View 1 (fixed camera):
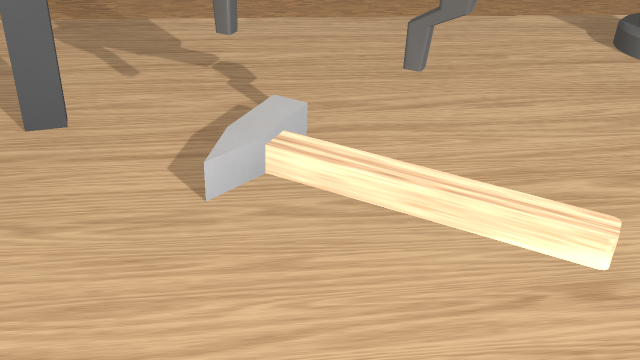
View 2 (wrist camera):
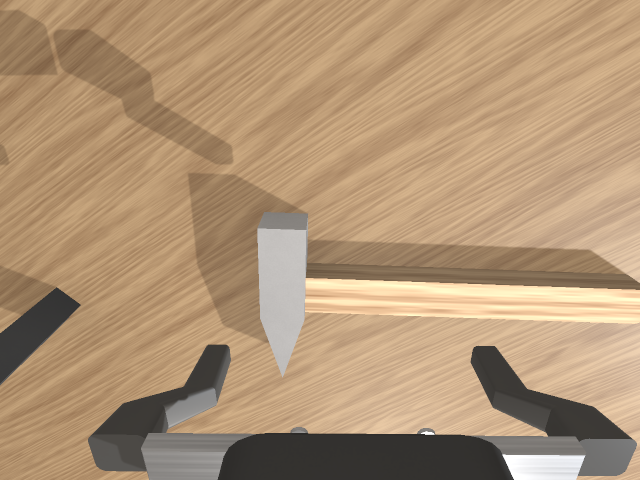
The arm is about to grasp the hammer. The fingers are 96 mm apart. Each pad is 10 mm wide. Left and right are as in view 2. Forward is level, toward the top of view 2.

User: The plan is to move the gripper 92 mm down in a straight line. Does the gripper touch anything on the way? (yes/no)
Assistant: yes
